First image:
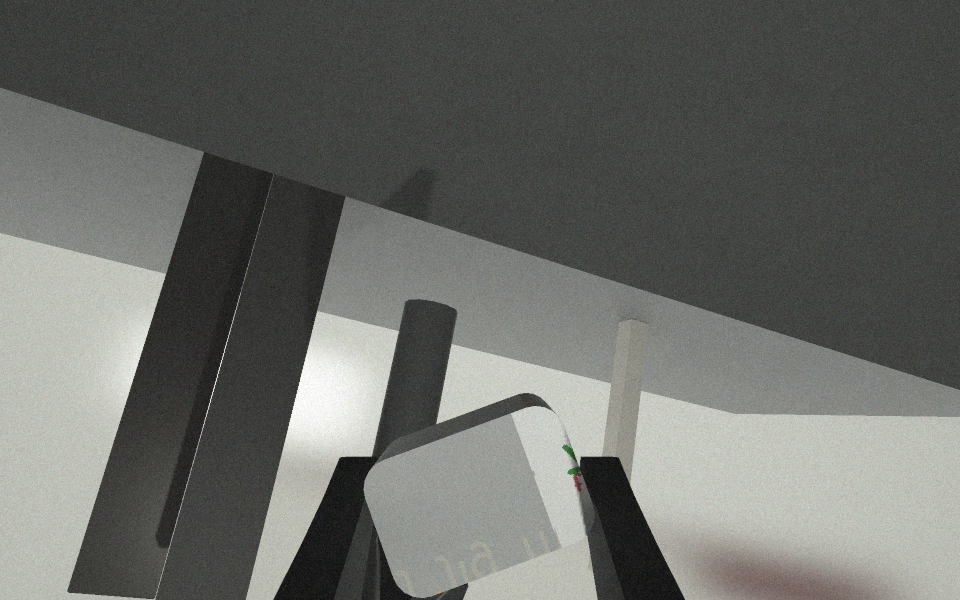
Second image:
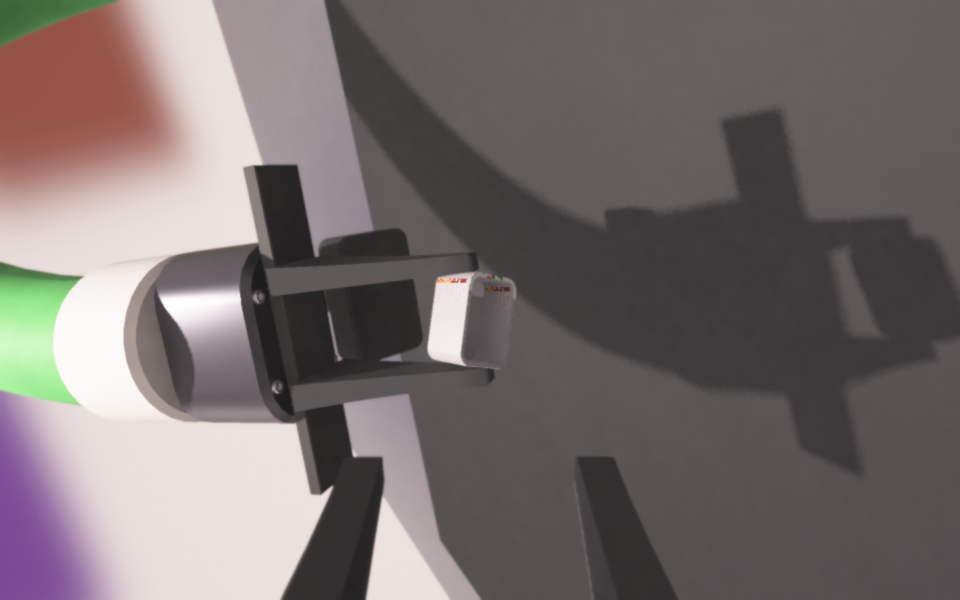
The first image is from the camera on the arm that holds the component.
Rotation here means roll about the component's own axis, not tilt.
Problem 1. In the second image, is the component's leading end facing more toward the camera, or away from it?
Toward

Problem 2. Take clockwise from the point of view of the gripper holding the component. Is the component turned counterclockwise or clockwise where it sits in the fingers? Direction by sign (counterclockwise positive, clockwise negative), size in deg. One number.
20

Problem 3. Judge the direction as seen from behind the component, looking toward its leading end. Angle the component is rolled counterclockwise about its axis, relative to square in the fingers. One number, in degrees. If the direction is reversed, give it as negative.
20

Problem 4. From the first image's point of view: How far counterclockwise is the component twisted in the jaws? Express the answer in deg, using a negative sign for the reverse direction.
20

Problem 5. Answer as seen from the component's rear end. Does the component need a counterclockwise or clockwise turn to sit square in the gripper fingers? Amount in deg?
Clockwise, 20 degrees
